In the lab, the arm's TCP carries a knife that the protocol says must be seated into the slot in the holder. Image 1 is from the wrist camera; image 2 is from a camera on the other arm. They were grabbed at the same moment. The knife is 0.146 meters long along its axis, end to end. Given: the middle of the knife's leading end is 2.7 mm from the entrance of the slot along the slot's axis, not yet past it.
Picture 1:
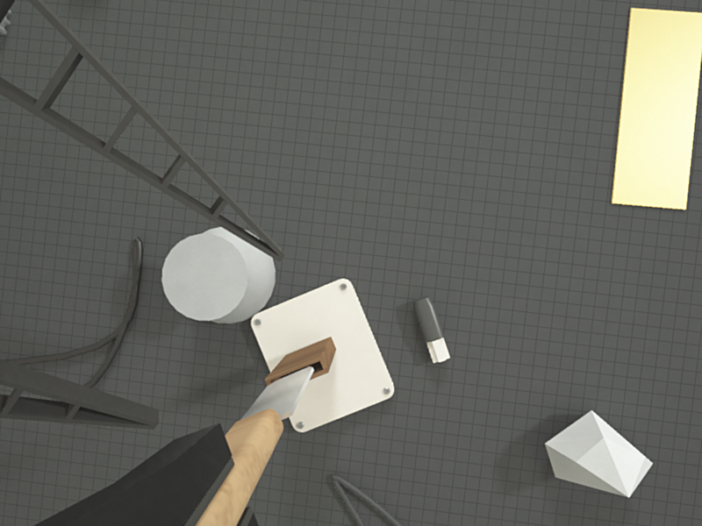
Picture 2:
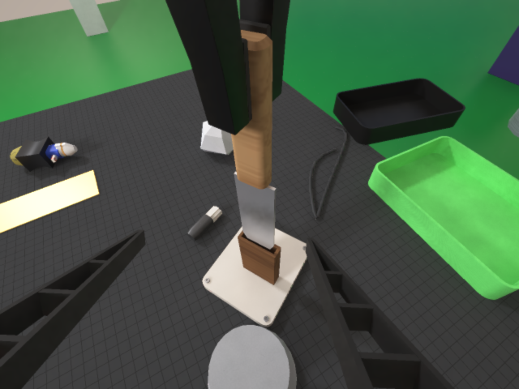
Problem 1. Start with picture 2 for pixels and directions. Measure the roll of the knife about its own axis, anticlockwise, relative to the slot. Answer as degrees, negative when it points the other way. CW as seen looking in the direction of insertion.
1
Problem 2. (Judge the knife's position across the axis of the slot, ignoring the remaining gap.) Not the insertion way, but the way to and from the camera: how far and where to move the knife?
2 mm farther from the camera
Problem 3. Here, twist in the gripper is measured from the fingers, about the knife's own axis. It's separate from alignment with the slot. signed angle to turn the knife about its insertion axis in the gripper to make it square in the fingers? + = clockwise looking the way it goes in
+3°
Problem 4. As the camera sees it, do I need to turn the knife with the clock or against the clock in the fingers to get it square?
with
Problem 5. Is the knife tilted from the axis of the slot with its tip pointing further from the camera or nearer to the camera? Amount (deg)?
0 degrees
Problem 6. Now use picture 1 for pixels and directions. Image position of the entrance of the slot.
[296, 375]
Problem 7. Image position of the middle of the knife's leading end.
[292, 374]
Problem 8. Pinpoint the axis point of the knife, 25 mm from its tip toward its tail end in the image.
[283, 388]
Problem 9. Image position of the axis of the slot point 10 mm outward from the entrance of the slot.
[293, 380]
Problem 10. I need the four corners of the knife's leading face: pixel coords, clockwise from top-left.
[275, 380], [309, 366], [310, 368], [276, 382]
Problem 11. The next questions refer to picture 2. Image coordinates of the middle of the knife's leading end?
[258, 242]
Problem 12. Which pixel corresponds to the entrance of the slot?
[258, 242]
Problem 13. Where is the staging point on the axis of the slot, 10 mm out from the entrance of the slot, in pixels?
[258, 235]
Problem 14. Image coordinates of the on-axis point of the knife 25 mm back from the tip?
[257, 225]
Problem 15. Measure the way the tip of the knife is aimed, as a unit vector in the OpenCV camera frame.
[0.04, 0.63, 0.77]
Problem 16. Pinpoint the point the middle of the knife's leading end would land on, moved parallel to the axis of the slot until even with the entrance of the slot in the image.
[258, 244]
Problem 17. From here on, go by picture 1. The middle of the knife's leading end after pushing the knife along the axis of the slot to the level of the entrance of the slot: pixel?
[293, 373]
